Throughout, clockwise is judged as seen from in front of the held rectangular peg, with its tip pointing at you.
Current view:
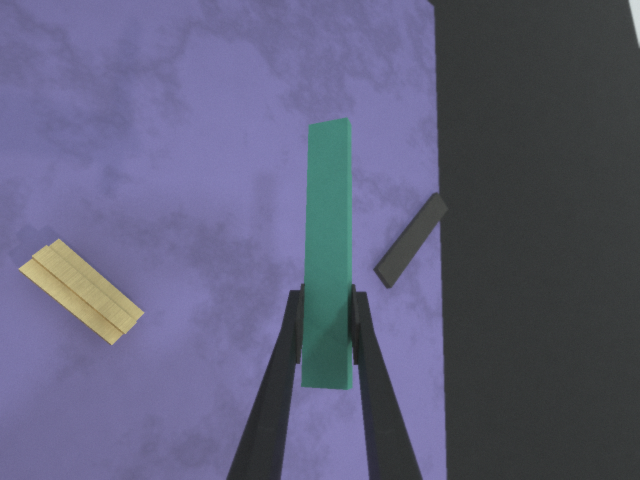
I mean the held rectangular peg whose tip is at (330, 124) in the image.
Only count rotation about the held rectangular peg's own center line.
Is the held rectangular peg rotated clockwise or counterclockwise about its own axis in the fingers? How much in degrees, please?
clockwise, 19.5 deg
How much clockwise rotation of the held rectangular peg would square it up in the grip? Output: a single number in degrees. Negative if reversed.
-19.5
